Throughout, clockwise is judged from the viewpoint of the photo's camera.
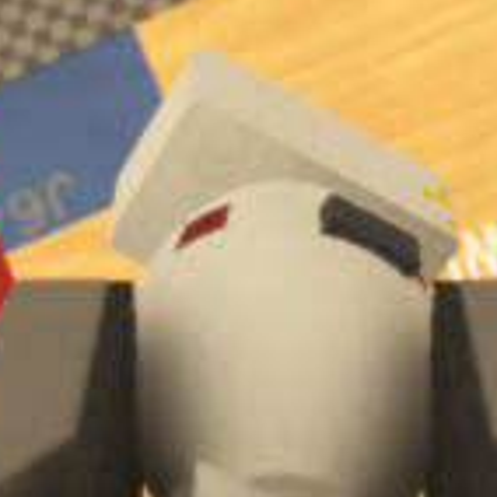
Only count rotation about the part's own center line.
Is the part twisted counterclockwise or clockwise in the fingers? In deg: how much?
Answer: 30.7° clockwise
